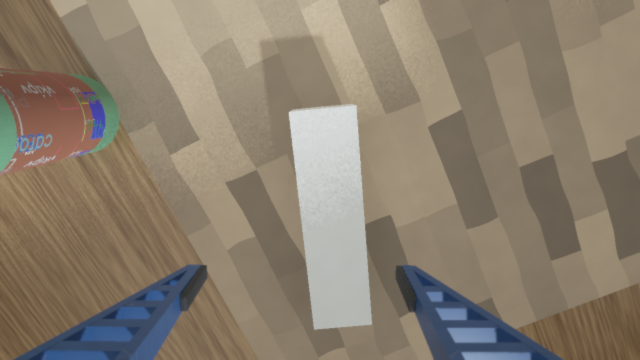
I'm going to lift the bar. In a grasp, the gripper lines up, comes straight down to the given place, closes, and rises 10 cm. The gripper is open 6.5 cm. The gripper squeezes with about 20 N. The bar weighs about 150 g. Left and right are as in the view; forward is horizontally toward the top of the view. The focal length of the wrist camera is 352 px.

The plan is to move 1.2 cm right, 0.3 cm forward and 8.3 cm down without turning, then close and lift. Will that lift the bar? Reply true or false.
false

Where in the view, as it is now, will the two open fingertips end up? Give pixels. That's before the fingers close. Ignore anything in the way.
(273, 195) and (387, 196)
